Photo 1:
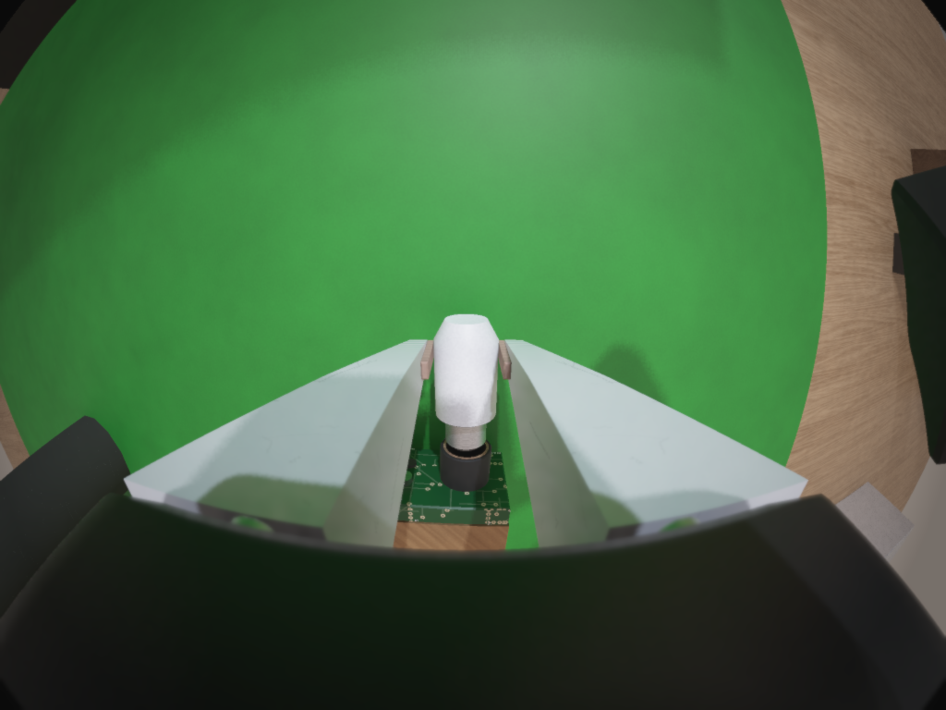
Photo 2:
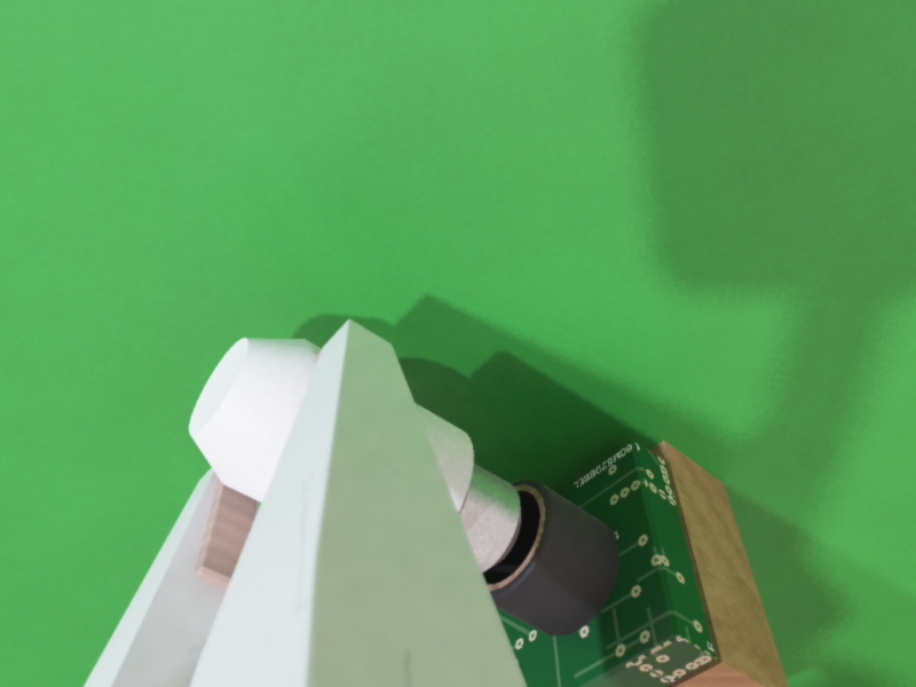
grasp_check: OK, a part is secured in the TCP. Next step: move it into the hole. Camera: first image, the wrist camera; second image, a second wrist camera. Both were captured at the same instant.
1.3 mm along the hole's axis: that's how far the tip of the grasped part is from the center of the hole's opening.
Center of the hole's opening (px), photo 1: (466, 445)
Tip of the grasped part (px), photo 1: (465, 443)
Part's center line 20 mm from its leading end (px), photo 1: (465, 396)
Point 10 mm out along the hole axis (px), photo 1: (467, 423)
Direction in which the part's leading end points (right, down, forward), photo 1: [-0.01, 0.94, 0.34]
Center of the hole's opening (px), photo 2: (504, 536)
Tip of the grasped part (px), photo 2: (497, 533)
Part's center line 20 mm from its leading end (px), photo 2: (392, 478)
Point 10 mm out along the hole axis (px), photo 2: (455, 508)
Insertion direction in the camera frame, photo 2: [0.75, 0.51, 0.43]
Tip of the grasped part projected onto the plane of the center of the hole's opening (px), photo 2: (503, 537)
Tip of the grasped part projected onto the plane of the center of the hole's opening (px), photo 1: (465, 445)

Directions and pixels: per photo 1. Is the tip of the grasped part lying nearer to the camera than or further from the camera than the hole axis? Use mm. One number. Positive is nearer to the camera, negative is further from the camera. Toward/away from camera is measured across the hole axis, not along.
0.1
